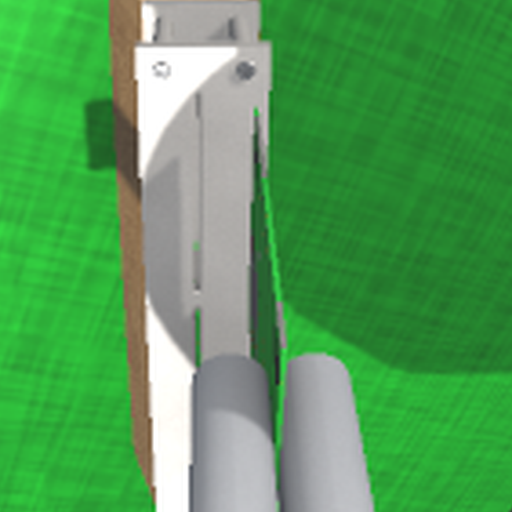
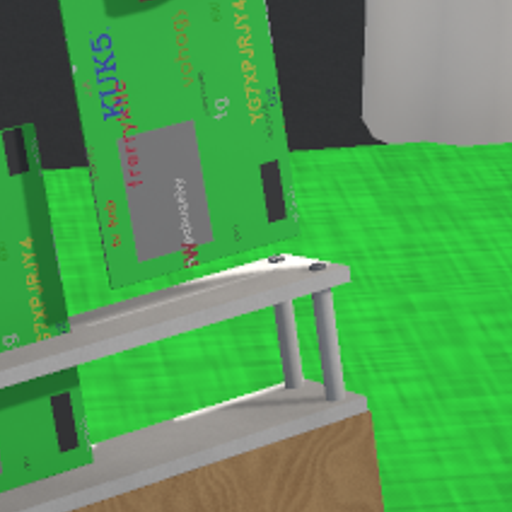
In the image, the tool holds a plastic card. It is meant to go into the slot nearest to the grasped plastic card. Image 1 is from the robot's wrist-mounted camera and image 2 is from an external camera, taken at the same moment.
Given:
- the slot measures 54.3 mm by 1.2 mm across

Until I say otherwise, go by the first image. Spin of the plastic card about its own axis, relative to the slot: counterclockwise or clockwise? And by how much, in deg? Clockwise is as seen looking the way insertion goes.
0°

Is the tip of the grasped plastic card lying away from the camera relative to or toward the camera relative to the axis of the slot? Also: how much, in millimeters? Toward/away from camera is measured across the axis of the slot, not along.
0 mm

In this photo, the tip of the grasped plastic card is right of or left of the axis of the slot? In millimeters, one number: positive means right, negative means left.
13

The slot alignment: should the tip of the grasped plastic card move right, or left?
Left
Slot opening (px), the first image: (196, 199)
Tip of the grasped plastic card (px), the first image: (253, 214)
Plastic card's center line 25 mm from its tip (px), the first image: (258, 273)
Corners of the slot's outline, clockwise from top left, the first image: (193, 98), (198, 98), (199, 288), (195, 288)
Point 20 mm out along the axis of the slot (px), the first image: (198, 241)
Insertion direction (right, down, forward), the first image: [-0.02, -0.58, 0.82]
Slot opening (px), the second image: (183, 297)
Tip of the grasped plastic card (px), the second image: (207, 261)
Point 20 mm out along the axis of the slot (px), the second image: (170, 219)
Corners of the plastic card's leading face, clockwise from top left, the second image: (115, 288), (294, 236), (296, 236), (117, 288)
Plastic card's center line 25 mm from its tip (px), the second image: (190, 160)
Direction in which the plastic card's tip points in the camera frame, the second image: [0.19, 0.94, 0.27]
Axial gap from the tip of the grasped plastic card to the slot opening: 10 mm
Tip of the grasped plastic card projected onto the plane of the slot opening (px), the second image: (213, 302)
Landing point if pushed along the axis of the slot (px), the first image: (250, 194)

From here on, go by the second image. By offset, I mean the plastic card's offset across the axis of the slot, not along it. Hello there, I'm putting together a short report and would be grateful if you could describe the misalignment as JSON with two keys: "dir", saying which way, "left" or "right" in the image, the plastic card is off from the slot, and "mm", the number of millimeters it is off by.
{"dir": "right", "mm": 7}

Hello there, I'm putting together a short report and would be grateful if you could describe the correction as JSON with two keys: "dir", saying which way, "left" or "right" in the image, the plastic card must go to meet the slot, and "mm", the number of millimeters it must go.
{"dir": "left", "mm": 7}
